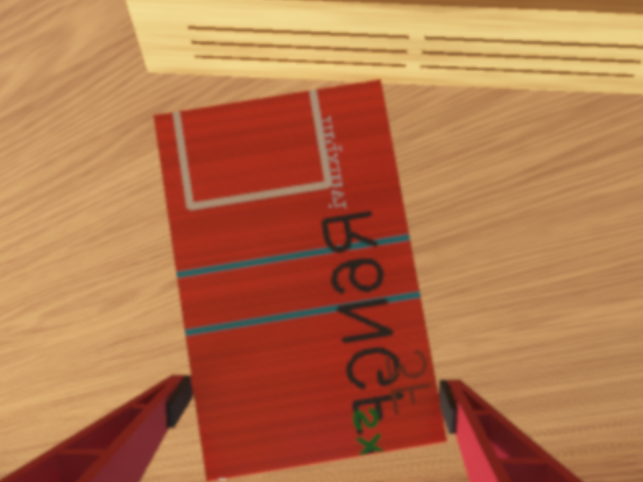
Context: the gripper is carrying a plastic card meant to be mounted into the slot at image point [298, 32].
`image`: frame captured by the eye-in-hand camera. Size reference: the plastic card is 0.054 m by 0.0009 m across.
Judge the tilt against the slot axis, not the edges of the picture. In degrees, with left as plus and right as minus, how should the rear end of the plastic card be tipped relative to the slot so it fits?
+14°

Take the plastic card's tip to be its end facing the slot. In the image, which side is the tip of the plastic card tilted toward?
Left

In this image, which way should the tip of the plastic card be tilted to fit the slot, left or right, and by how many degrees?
Right, 14 degrees

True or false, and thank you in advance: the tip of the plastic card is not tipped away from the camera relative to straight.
True

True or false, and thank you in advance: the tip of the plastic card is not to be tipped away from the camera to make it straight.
False

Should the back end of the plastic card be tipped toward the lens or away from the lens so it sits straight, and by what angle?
Toward the lens, 13°

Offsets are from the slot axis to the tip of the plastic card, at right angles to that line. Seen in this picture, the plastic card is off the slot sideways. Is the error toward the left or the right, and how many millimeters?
Toward the left, 5.8 mm
